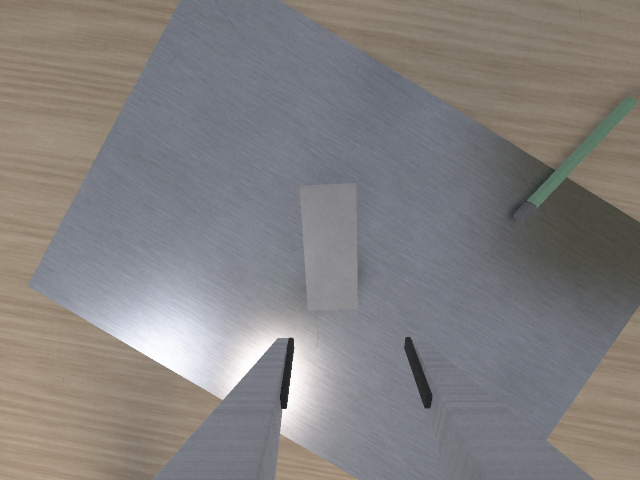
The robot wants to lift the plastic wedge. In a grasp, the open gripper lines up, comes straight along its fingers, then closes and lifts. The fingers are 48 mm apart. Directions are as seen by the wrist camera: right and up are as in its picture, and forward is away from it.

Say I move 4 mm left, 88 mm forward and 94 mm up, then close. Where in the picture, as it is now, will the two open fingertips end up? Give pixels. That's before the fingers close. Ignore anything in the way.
[299, 173] and [365, 172]

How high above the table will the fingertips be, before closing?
25 mm

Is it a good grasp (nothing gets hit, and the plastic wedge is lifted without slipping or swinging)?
No.
